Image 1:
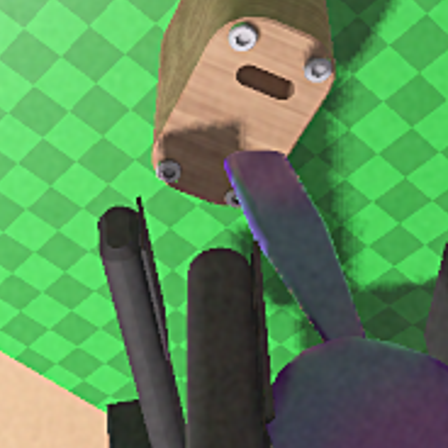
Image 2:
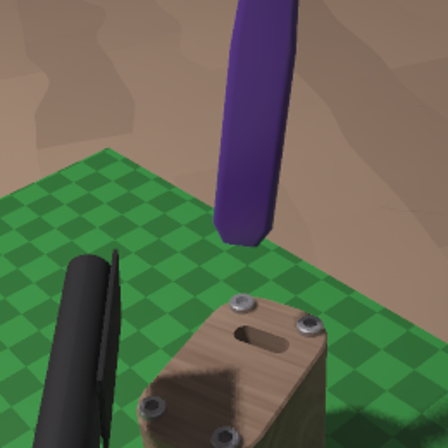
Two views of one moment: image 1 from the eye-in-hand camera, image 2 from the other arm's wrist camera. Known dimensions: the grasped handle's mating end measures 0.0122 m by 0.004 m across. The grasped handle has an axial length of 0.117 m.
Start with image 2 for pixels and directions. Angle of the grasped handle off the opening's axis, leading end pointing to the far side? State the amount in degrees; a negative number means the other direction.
-16
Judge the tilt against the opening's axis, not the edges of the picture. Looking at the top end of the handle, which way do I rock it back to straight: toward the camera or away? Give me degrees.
Toward the camera, 16°
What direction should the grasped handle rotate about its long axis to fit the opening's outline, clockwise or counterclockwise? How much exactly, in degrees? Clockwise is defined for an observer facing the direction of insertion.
clockwise, 24°
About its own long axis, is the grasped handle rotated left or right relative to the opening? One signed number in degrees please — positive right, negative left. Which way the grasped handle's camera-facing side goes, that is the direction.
24
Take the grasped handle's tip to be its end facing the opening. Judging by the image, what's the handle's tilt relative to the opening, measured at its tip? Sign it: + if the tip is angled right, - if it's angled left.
-9°
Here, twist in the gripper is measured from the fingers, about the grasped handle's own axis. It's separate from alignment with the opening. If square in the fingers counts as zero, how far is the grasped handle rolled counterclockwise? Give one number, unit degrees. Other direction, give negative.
2
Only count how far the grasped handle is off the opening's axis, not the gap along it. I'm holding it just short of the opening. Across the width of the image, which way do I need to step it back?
To the right.
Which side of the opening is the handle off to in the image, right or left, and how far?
Left, 3 mm
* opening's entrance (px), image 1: (265, 82)
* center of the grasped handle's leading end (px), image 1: (252, 155)
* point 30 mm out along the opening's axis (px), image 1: (270, 167)
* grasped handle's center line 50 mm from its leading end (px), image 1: (305, 261)
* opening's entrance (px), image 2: (261, 339)
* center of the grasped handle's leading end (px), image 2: (240, 243)
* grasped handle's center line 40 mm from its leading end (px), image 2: (264, 38)
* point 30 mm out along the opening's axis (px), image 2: (256, 230)
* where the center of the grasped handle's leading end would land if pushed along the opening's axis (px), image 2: (246, 338)
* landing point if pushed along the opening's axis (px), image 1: (249, 81)
